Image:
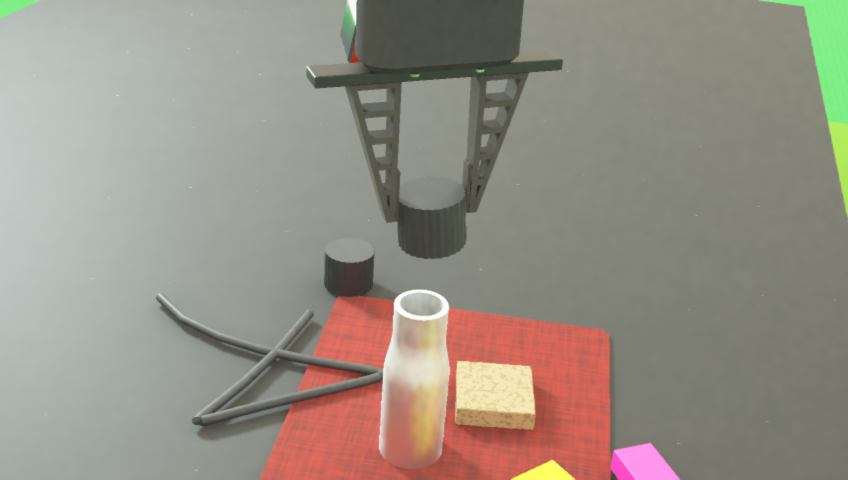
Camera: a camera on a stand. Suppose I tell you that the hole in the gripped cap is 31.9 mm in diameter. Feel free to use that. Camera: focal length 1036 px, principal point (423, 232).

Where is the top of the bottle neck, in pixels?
(421, 304)

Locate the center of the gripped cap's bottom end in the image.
(432, 240)

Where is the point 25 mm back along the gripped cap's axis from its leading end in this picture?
(430, 200)

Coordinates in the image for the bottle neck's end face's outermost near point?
(420, 318)

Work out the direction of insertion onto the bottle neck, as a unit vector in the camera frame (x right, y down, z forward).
[-0.07, 0.87, 0.48]

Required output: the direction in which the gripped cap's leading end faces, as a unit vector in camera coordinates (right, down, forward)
[0.03, 0.86, 0.52]

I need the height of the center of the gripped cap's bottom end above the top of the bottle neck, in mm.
39.0 mm

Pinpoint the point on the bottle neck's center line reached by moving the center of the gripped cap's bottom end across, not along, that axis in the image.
(426, 243)

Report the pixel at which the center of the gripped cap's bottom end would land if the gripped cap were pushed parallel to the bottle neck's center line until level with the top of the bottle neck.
(427, 301)

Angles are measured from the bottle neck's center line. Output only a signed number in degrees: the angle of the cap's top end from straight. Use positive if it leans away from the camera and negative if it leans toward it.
-2

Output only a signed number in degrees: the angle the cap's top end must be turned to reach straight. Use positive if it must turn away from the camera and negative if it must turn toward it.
2

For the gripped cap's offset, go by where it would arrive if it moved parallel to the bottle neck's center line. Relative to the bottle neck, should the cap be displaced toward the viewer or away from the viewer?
Toward the viewer

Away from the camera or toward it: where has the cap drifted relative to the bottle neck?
Away from it

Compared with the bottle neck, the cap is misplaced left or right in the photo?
Right

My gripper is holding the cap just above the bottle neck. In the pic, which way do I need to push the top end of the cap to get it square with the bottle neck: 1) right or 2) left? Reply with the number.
1

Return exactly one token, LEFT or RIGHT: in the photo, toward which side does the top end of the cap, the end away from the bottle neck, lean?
LEFT
